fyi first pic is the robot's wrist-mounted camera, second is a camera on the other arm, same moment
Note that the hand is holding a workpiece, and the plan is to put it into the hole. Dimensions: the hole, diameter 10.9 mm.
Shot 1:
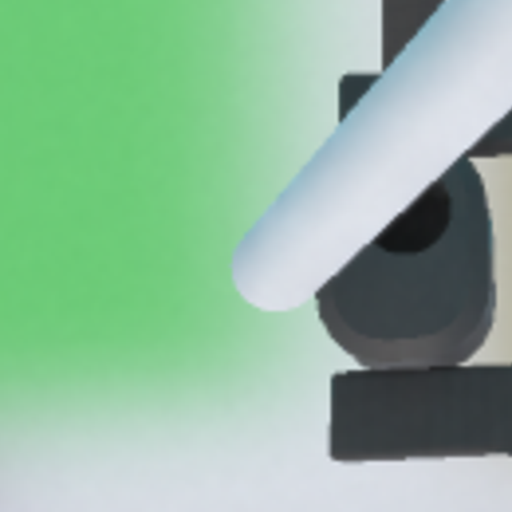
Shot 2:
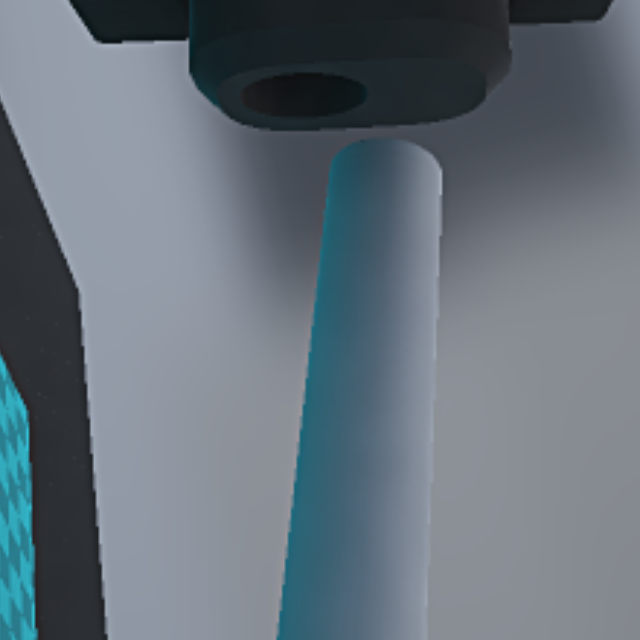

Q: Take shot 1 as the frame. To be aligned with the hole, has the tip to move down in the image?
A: No
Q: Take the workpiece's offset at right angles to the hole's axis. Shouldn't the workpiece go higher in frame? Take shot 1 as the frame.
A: Yes
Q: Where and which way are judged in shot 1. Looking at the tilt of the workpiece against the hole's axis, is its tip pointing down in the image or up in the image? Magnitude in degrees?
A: Down, 7°
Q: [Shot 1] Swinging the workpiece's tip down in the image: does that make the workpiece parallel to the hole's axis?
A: No
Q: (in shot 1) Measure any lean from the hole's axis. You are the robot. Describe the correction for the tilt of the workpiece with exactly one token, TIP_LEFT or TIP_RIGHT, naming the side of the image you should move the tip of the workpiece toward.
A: TIP_RIGHT
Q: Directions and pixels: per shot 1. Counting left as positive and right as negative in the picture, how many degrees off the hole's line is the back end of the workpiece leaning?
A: -22°
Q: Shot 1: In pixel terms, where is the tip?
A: [276, 267]
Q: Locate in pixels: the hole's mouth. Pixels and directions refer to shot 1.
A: [406, 209]
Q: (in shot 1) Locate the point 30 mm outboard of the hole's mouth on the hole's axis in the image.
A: [382, 157]
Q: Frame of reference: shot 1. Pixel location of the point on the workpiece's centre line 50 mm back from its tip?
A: [404, 132]
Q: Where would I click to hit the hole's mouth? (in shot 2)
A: [303, 96]
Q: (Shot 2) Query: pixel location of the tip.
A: [385, 174]
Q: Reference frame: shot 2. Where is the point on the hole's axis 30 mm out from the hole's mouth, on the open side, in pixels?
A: [313, 468]
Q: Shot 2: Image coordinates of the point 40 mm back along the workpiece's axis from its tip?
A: [354, 602]
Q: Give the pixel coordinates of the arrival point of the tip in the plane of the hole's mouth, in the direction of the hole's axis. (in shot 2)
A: [384, 147]
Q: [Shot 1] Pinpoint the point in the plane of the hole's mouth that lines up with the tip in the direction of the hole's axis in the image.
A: [280, 270]
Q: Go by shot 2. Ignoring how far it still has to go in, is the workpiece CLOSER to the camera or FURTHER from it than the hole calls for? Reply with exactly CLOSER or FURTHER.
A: FURTHER
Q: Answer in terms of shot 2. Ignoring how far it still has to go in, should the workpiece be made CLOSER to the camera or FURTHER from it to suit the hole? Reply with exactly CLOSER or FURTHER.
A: CLOSER
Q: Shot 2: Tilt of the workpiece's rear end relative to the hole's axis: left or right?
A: Left
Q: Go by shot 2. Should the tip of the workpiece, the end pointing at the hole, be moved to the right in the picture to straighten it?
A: No
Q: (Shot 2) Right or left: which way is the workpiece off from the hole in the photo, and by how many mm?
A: Right, 7.0 mm
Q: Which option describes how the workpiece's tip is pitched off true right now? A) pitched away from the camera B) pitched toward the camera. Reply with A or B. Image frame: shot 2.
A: A
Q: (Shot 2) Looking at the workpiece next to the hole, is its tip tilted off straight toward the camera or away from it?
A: Its tip is tilted off away from the camera.
